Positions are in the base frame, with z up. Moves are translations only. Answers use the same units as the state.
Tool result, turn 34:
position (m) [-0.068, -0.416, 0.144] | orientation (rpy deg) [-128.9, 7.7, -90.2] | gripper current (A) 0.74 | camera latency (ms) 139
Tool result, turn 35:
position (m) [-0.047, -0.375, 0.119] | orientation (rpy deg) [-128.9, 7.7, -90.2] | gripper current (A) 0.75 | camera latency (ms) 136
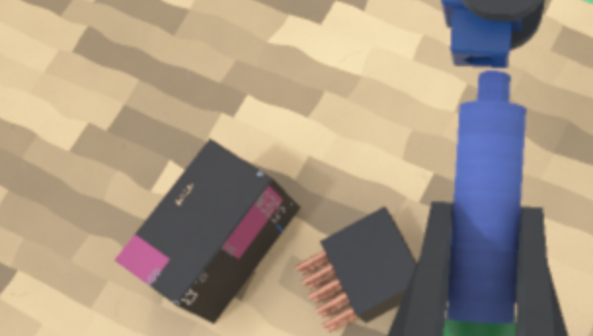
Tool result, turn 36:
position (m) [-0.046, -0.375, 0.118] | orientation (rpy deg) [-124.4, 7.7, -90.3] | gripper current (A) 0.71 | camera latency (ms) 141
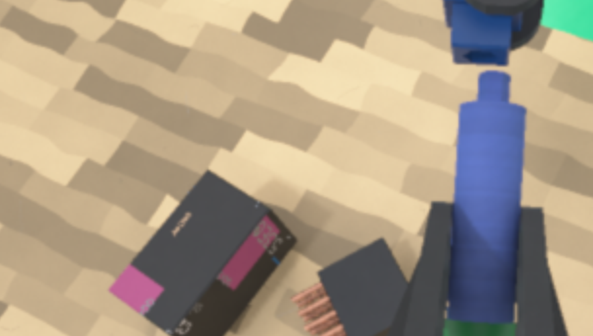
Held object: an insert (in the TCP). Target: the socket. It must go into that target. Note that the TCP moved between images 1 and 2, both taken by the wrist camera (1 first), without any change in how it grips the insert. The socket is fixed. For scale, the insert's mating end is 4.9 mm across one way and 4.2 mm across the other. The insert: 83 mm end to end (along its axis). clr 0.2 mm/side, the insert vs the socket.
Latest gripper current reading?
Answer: 0.71 A
